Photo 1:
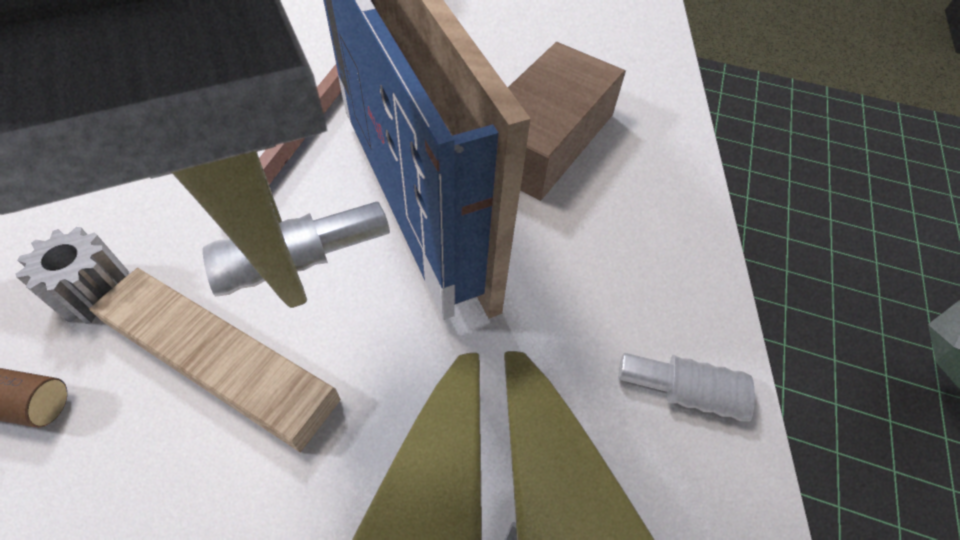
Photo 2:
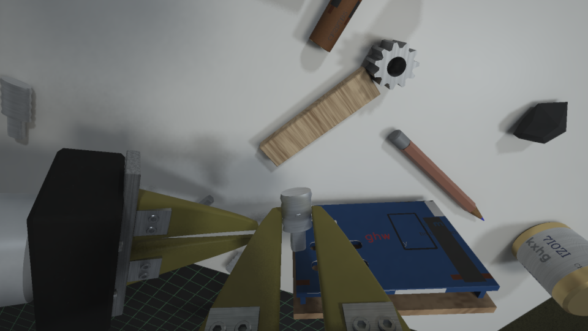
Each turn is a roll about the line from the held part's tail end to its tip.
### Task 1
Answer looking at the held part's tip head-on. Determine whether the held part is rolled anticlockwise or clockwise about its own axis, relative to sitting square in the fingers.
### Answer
Clockwise
